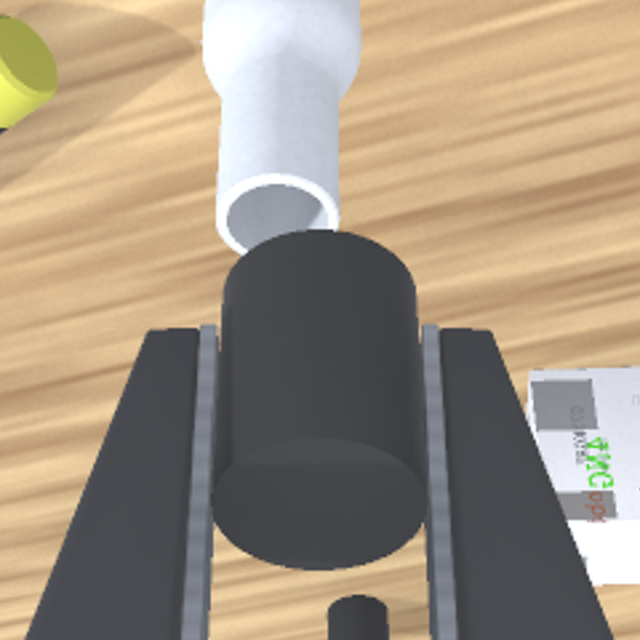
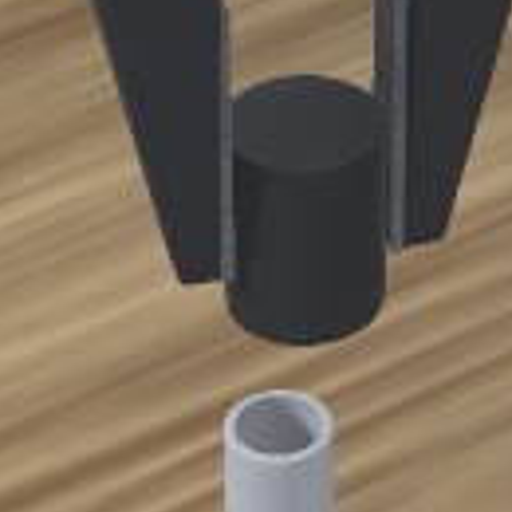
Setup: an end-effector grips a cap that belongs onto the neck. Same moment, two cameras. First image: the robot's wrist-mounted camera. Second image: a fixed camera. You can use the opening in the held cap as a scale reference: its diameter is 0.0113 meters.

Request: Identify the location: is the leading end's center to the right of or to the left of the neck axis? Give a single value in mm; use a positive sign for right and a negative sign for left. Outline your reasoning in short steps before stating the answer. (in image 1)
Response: Leading end at [319, 297], neck at [277, 221]
Gap along the axis ≈ 12.0 mm
Pushed straight on, it lands at [319, 190]
Its miss has a component of 41.8 px right
Scale that way ≈ 12.1 px/mm
Offset = 41.8 / 12.1 = 3.5 mm
Answer: 3.5
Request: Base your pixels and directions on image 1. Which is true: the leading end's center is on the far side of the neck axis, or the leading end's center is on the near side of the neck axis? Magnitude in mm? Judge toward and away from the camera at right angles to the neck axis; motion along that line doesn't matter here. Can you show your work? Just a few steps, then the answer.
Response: Image 1: leading end at [319, 297], neck at [277, 221]
Image 2: leading end at [305, 297], neck at [278, 425]
Let g be the gap along the axis, d the offset away from image 1's camera, and s the offset to the right in image 1
s ≈ 3.5 mm
In image 1 it looks 5.8 mm out along the axis: 0.7 g + 0.72 d - 0.01 s = 5.8
In image 2 it looks 11.8 mm out along the axis: 0.75 g - 0.65 d + 0.14 s = 11.8
Solving: g = 12.0 mm, d = -3.6 mm
Answer: 3.6 mm to the near side
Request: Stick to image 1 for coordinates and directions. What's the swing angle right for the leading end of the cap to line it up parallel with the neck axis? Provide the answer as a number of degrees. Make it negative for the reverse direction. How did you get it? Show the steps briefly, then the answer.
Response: Leading end at [319, 297]
20 mm back along its center line: [319, 503]
If it were straight, that would be at [319, 506]
The difference has a component of 0.6 px left
At about 14.41 px/mm, that's 0.6 / 14.41 = 0.0 mm
Its back end leans asin(0.0 / 20) = 0° that way
Answer: 0
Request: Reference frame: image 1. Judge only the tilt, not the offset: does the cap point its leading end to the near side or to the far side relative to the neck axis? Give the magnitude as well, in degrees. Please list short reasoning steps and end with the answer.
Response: If it were straight, the cap would be seen about 47° from end-on
It's seen about 46° from end-on
Its back end leans 47 - 46 = 1° to the near side, so its leading end points to the far side
Answer: 1° to the far side
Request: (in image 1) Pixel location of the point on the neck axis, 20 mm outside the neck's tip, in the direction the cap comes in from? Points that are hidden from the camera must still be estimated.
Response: [273, 405]
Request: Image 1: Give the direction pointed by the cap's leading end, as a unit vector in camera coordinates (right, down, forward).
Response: [0.00, -0.73, 0.68]
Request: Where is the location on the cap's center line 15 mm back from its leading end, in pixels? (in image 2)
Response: [303, 169]
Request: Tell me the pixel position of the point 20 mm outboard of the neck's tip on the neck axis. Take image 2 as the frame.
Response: [277, 260]
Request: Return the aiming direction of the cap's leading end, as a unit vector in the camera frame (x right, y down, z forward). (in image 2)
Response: [-0.04, 0.86, 0.51]
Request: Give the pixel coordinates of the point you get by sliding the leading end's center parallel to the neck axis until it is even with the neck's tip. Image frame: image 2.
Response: [305, 394]
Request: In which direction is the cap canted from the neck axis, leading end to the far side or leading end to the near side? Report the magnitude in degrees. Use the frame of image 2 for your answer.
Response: 1° to the near side
